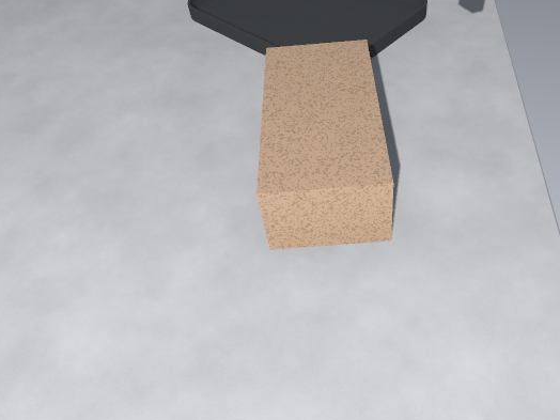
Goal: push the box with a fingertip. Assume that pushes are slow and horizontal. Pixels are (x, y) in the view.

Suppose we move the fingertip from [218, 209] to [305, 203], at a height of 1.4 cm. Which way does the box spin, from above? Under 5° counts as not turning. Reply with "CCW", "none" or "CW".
CCW
